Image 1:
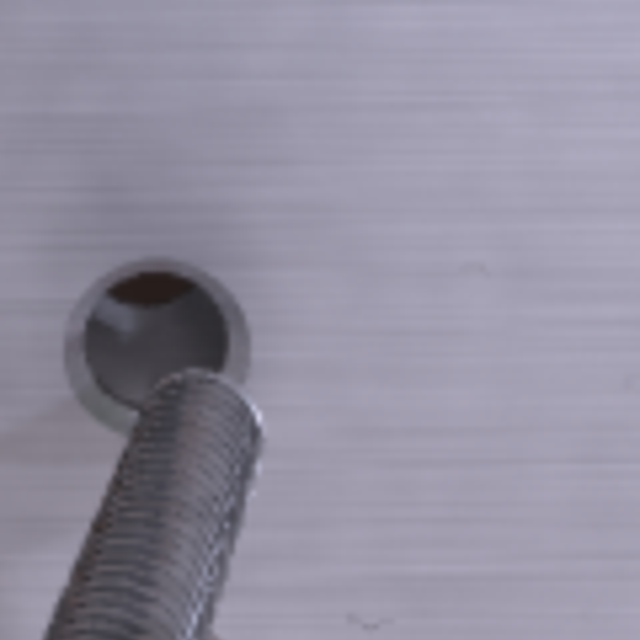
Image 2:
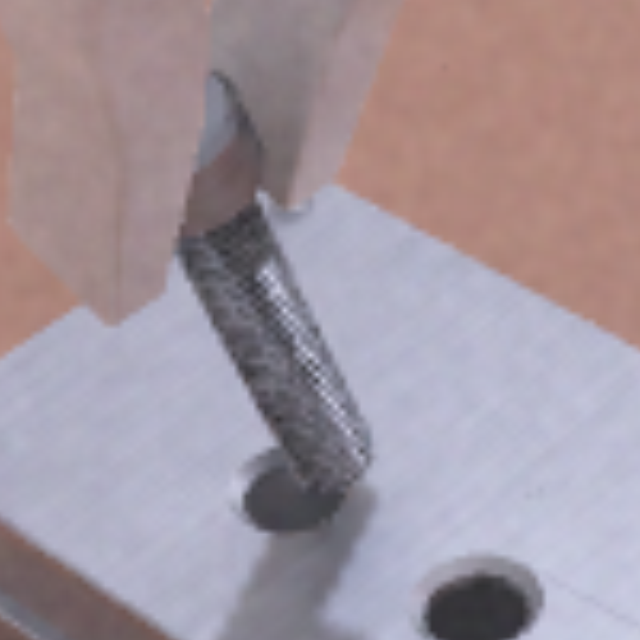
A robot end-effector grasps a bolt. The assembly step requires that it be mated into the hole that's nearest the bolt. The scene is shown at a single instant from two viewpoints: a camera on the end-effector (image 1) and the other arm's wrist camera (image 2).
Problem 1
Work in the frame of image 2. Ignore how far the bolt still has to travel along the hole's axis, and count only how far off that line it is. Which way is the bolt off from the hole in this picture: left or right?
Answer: right

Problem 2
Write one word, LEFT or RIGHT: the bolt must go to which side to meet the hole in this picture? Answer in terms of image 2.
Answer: LEFT

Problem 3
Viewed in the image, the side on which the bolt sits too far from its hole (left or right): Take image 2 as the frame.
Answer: Right

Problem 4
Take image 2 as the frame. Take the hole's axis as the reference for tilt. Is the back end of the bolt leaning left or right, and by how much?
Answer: Left, 11°

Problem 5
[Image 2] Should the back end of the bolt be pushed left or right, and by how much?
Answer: Right, 11°

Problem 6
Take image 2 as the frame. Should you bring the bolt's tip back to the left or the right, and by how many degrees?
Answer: The left, 11°

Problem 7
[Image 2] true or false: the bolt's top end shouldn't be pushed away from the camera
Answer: false

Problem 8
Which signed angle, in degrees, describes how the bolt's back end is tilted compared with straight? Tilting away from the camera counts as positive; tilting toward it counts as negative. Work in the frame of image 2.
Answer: -10°

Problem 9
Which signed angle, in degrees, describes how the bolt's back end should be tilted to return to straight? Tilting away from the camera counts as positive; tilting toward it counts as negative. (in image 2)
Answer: +10°

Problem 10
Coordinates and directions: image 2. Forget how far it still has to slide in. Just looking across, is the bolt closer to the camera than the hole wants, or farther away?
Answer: closer

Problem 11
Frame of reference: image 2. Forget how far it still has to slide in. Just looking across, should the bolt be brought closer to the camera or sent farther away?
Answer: farther away

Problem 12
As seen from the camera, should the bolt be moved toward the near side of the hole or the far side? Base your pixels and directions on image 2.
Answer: far
